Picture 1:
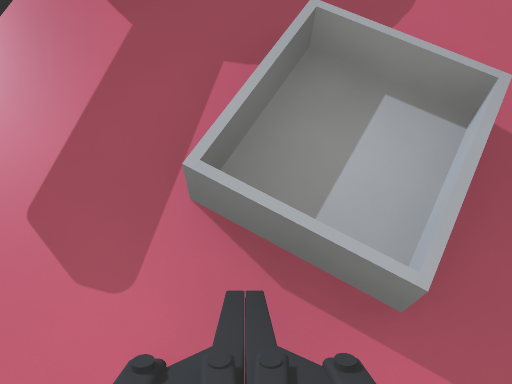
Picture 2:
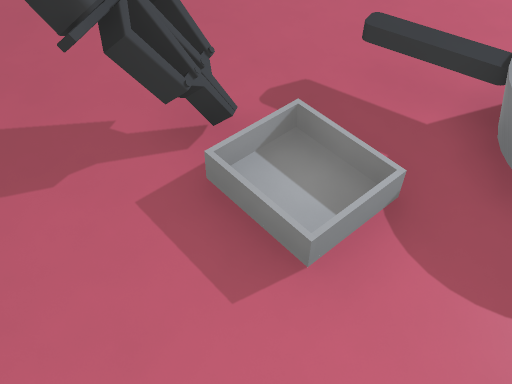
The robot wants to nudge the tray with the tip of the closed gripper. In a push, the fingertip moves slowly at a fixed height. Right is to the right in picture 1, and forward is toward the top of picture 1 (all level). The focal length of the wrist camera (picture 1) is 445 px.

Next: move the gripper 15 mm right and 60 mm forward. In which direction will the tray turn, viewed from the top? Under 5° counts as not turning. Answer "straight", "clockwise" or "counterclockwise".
clockwise
